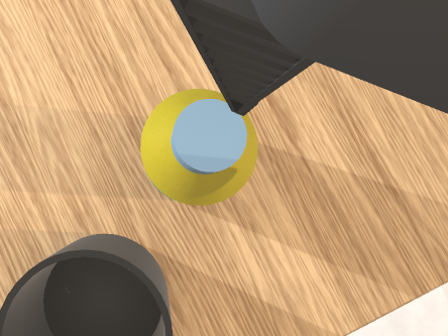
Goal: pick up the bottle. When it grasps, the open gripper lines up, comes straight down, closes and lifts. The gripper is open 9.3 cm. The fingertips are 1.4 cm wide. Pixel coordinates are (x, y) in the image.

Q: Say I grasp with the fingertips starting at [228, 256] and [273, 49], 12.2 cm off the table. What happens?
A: It slips out as the fingers close.
